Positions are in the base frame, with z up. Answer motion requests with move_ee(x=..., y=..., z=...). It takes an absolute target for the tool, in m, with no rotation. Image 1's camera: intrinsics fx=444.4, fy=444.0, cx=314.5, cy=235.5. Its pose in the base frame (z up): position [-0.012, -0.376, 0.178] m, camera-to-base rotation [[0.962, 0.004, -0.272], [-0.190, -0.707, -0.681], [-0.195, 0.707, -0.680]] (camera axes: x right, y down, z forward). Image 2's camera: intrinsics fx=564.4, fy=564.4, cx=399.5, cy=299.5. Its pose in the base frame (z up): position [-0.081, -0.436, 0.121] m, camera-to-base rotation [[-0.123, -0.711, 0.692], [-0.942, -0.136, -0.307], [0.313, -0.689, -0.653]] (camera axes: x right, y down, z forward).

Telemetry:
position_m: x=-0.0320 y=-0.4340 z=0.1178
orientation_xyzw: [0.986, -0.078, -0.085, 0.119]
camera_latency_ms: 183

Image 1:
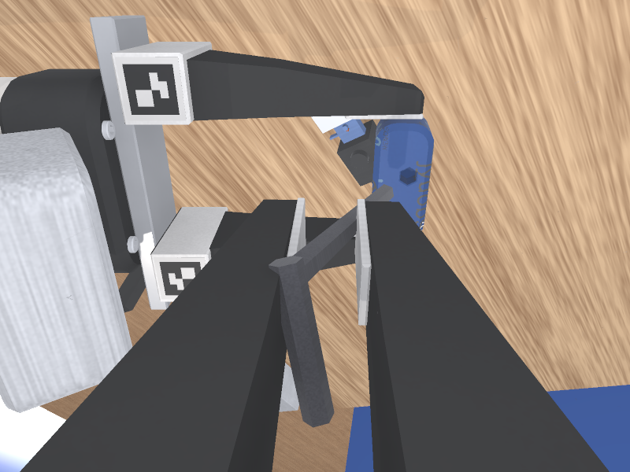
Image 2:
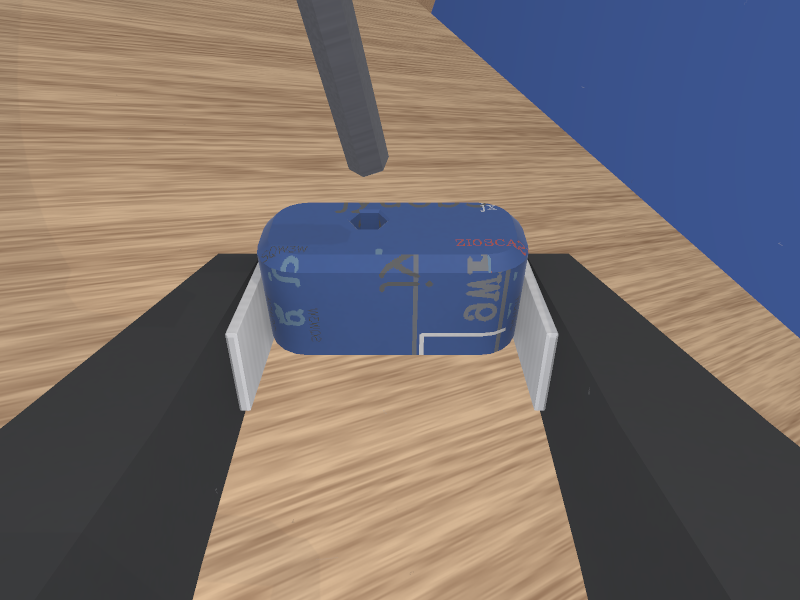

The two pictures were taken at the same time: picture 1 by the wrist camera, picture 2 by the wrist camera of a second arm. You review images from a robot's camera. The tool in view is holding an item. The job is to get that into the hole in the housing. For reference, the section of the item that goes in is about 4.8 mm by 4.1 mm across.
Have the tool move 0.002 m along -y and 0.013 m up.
move_ee(x=-0.0320, y=-0.4360, z=0.1308)
